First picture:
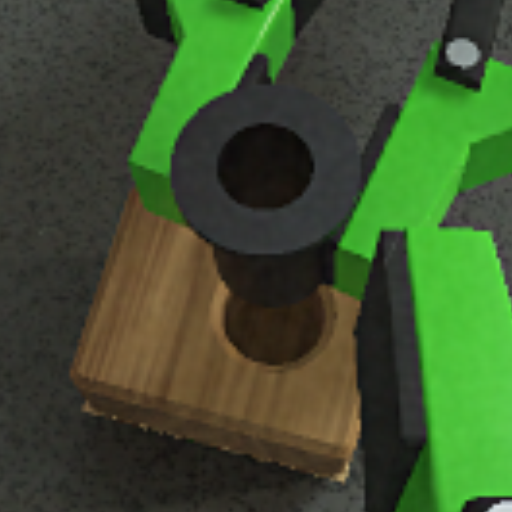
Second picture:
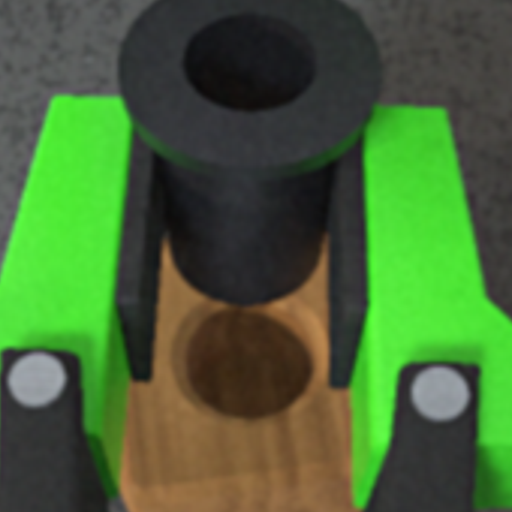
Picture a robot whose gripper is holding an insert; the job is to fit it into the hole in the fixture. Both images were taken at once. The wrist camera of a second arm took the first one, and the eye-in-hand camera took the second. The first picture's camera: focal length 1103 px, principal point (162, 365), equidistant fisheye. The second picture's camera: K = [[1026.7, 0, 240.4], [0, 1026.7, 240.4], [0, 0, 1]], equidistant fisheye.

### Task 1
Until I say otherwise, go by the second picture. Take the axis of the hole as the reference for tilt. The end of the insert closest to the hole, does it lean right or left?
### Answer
It leans left.
